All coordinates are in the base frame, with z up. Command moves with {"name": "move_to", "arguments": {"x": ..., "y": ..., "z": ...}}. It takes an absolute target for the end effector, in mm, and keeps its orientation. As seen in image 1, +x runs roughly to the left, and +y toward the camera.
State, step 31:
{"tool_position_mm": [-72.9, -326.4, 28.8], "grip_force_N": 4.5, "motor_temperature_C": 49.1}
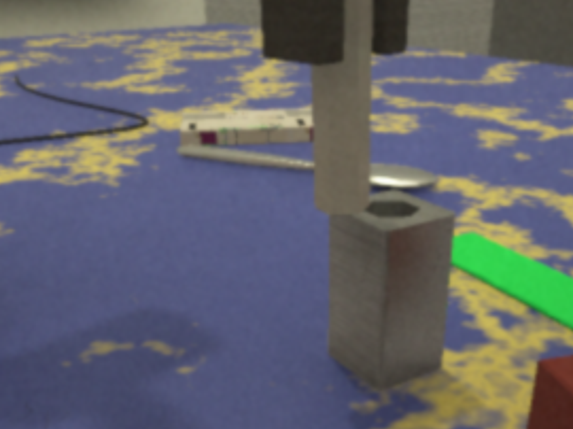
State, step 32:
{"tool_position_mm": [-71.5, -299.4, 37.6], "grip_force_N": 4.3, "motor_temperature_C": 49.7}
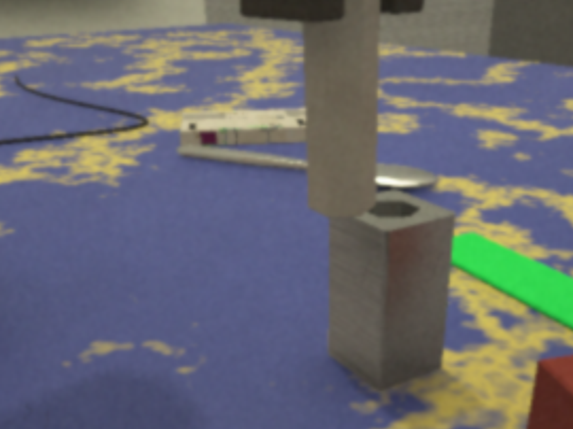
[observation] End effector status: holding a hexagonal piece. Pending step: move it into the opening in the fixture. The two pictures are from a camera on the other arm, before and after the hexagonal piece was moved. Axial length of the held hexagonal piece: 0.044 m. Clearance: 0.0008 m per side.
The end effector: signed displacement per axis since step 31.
[1.4, 27.0, 8.8]
